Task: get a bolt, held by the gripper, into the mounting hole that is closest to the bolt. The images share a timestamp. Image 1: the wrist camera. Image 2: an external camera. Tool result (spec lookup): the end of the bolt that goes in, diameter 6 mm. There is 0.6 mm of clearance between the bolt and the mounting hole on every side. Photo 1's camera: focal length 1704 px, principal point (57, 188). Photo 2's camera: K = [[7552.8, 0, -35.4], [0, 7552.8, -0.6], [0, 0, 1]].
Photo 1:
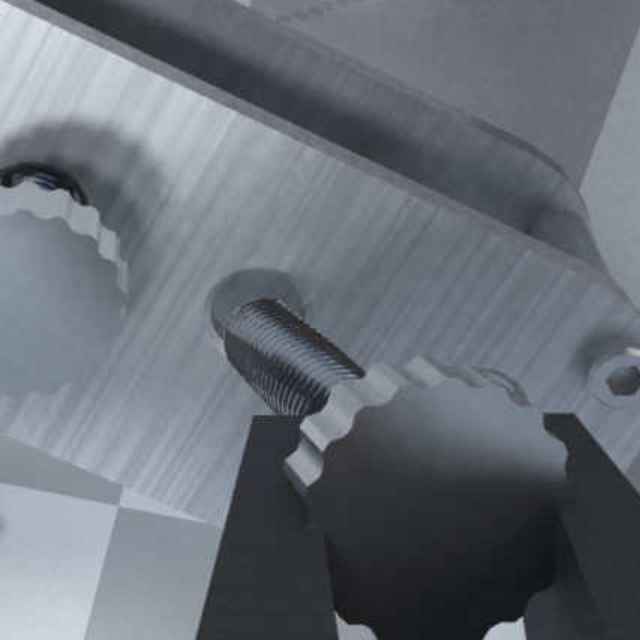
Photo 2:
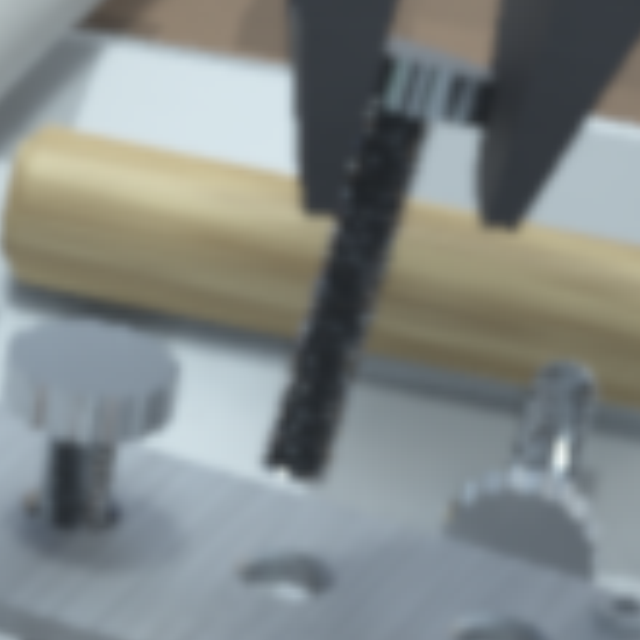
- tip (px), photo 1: (262, 337)
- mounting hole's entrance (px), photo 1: (258, 316)
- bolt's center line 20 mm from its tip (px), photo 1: (346, 421)
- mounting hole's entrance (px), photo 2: (284, 572)
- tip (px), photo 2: (291, 475)
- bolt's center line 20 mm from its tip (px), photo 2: (361, 241)
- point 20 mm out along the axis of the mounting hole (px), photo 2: (316, 353)
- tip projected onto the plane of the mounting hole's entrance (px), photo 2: (279, 557)
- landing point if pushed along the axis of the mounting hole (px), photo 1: (256, 285)

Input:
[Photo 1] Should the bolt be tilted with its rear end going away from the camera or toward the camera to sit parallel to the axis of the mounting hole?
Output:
away

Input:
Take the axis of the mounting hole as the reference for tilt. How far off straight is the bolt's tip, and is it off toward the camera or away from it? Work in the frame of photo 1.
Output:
15°, away from the camera

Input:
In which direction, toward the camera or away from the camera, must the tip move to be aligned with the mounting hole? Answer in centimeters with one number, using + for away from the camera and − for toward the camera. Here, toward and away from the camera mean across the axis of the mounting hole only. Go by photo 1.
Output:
0.26

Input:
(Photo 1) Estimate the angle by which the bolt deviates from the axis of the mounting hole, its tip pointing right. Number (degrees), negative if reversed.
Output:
-13

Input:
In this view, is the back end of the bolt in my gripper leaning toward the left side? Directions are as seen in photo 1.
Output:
No

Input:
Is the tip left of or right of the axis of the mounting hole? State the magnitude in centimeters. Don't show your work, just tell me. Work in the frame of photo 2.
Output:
0.06 cm left

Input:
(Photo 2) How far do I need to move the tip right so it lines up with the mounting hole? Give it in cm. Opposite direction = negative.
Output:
0.06

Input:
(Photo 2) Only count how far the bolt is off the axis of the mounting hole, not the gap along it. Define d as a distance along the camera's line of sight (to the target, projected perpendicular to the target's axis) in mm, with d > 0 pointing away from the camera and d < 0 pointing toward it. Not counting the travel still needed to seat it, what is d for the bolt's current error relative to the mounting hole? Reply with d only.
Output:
2.6

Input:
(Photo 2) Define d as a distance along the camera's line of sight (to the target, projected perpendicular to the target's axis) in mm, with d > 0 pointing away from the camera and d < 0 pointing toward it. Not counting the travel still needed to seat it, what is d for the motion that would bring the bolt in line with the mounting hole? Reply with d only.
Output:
-2.6
